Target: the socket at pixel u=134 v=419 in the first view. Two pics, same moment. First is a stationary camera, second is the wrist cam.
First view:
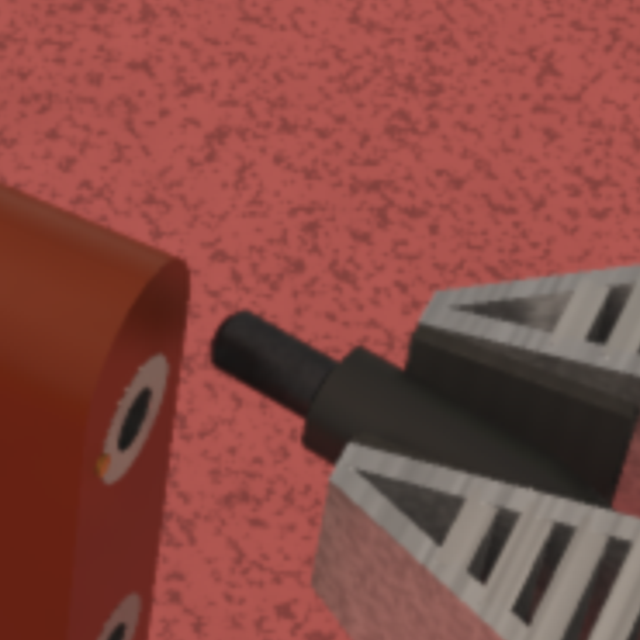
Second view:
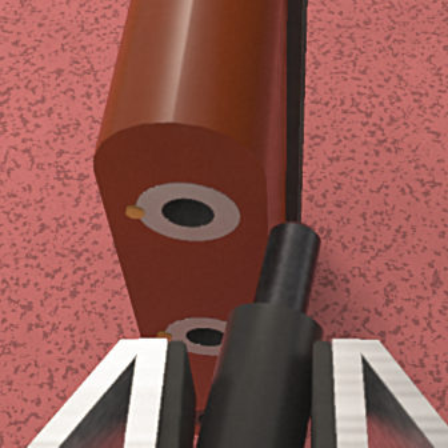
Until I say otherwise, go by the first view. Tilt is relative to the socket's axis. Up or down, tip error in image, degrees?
Up 6°
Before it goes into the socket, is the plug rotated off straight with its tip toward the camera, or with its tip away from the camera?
It's rotated with its tip away from the camera.
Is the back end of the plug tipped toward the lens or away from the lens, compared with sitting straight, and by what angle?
Toward the lens, 5°
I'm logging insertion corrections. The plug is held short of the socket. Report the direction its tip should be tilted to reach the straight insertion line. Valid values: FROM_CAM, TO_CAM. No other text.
TO_CAM
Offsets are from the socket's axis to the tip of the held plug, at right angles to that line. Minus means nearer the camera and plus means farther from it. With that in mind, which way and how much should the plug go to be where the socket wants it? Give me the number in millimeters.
-7.4 mm
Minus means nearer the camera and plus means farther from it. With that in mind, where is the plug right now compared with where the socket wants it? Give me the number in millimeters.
+7.4 mm
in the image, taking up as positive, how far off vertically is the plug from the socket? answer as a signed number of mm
+9.1 mm
